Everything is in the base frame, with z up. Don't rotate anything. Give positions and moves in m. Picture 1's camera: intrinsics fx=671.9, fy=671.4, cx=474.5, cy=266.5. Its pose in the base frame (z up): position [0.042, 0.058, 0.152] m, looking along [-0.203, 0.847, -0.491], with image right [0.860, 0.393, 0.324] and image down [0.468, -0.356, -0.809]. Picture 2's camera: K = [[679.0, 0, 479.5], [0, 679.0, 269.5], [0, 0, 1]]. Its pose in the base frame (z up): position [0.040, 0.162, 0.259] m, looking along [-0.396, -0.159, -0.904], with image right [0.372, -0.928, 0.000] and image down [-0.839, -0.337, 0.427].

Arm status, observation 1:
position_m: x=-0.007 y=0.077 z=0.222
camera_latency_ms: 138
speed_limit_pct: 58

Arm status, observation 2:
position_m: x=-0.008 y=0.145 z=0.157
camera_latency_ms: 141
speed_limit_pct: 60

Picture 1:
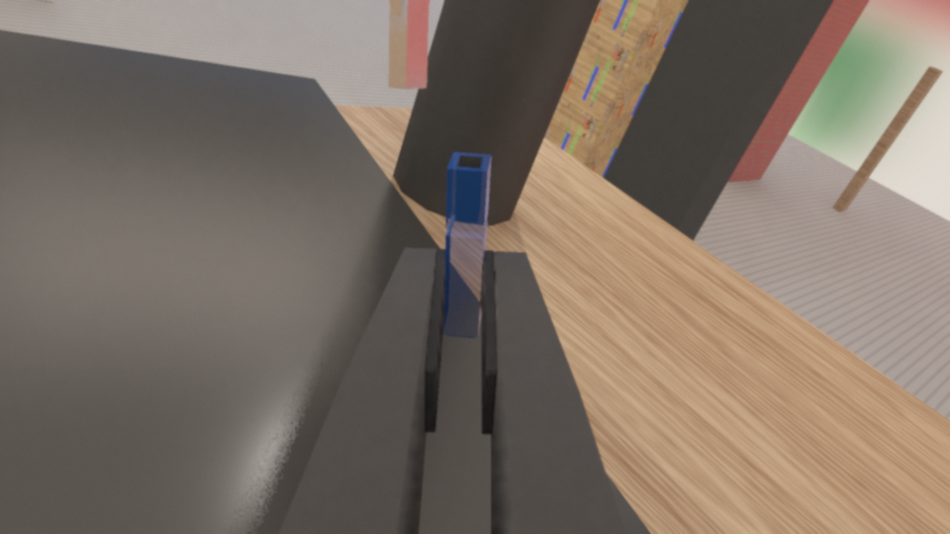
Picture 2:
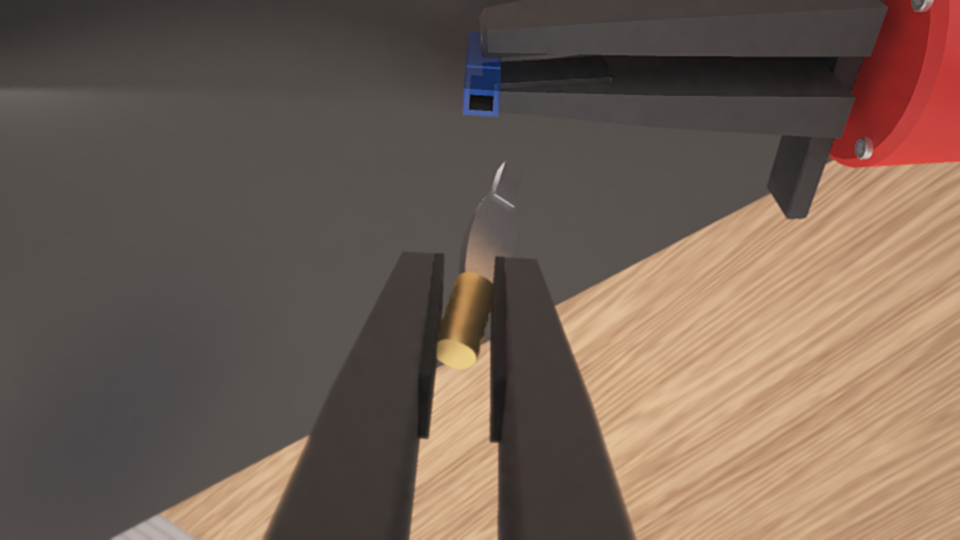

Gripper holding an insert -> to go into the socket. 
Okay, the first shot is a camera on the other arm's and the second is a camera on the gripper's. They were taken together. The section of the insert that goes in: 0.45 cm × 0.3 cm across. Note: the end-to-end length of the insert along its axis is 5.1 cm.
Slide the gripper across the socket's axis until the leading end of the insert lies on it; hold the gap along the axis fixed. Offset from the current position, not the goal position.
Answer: x=0.005 y=0.009 z=0.002

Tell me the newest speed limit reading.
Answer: 60%

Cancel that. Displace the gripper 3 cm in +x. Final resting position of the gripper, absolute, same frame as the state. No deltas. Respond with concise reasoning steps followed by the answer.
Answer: Now at x=-0.008 y=0.145 z=0.157
Move by x=0.030 y=0.000 z=0.000
x: -0.008 + 0.030 = 0.022
y: 0.145 + 0.000 = 0.145
z: 0.157 + 0.000 = 0.157
Answer: x=0.022 y=0.145 z=0.157
